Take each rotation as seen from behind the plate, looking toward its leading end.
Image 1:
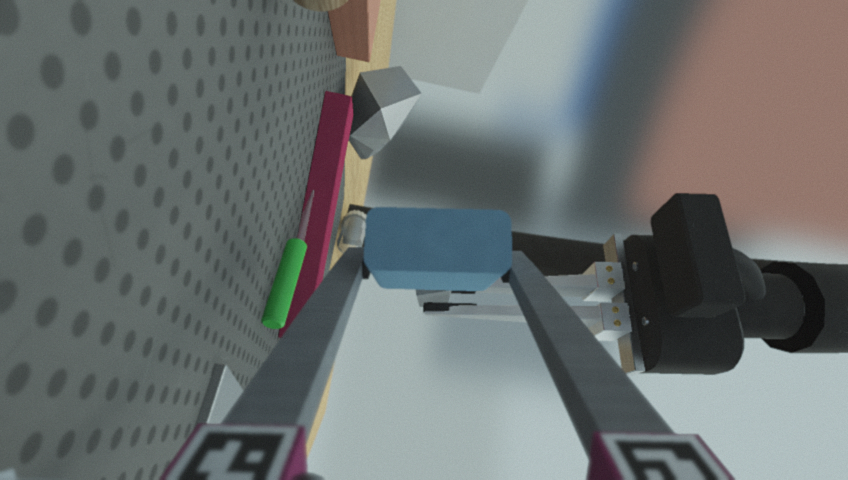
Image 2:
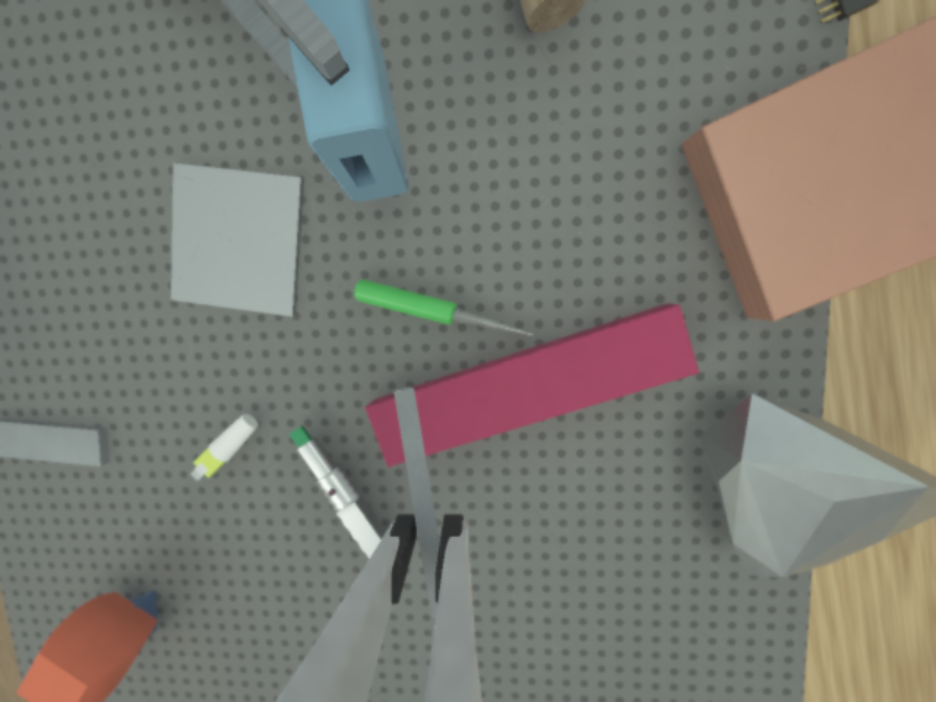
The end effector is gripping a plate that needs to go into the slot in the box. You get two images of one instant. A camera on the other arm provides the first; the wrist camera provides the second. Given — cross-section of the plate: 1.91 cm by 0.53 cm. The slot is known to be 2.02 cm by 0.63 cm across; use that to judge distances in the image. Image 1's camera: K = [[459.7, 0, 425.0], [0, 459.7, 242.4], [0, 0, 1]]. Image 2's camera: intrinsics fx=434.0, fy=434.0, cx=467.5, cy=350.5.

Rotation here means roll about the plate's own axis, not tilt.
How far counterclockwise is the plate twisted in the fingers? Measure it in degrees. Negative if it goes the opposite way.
-10

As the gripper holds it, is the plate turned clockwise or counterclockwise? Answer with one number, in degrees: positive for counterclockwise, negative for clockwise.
-10
